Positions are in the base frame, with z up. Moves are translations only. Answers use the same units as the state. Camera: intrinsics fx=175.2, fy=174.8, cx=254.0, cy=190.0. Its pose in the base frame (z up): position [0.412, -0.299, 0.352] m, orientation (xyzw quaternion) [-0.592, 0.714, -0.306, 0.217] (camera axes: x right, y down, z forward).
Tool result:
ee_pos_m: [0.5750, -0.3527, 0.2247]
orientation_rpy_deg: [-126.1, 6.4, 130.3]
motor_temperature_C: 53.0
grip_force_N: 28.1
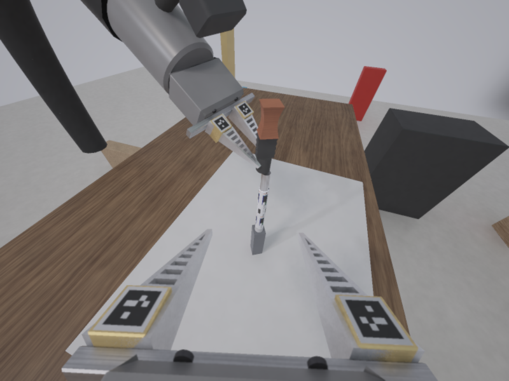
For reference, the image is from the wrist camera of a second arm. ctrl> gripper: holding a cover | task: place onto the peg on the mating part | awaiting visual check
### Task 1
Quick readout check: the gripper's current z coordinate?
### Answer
0.2247 m
